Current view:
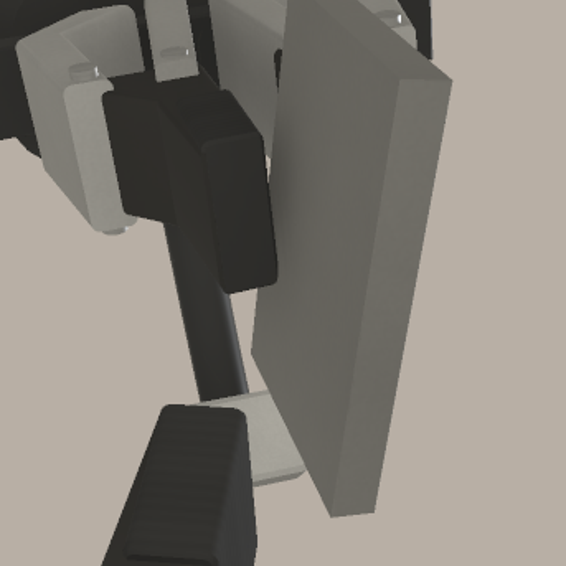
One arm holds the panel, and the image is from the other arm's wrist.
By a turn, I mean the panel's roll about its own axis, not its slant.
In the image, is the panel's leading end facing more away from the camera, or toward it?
toward

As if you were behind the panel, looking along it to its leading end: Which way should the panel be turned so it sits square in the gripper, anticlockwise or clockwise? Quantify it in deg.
12° clockwise

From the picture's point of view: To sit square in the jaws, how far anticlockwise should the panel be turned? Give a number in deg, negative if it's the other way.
12
